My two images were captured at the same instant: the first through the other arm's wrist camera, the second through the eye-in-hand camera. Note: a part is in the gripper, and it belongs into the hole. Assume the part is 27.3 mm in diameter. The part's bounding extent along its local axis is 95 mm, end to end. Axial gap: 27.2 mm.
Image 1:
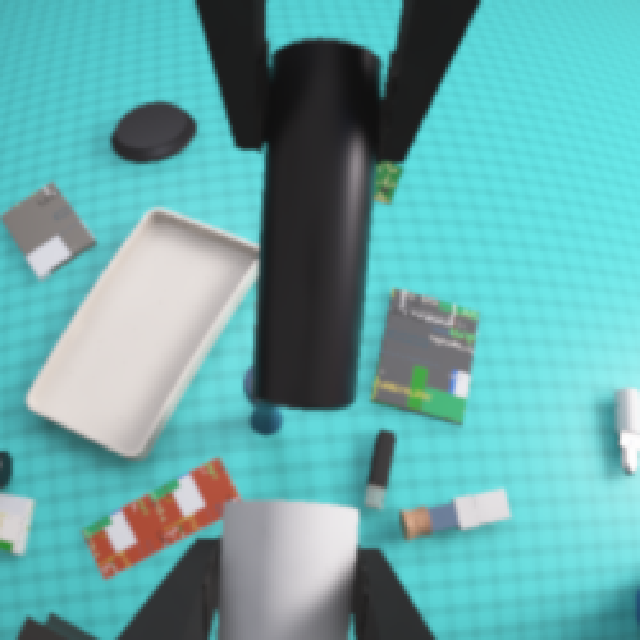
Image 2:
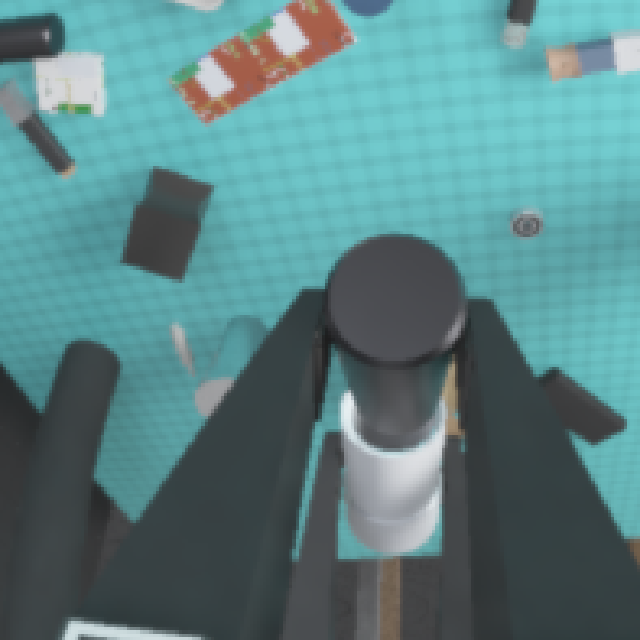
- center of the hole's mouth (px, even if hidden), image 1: (291, 507)
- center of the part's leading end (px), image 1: (303, 401)
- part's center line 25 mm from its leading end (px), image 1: (309, 307)
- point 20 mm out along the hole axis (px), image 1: (295, 435)
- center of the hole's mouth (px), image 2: (393, 411)
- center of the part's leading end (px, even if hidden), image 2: (396, 392)
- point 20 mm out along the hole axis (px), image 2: (393, 377)
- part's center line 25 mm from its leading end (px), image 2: (396, 375)
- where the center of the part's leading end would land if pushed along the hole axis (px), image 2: (395, 438)
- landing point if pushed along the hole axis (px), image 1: (296, 504)
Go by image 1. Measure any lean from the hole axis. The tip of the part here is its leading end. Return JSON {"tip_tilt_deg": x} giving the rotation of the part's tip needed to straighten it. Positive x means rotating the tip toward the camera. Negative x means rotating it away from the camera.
{"tip_tilt_deg": 25}
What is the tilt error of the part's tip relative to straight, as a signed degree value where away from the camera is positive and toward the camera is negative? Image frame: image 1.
+25°
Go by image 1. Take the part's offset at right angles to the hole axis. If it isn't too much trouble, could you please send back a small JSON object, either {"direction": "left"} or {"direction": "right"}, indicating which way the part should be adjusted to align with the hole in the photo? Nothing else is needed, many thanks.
{"direction": "left"}
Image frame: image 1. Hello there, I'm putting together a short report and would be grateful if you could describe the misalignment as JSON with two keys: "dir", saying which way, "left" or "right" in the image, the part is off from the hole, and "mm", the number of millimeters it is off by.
{"dir": "right", "mm": 1.4}
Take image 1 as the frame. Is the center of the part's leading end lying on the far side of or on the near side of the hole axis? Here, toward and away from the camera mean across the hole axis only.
near side
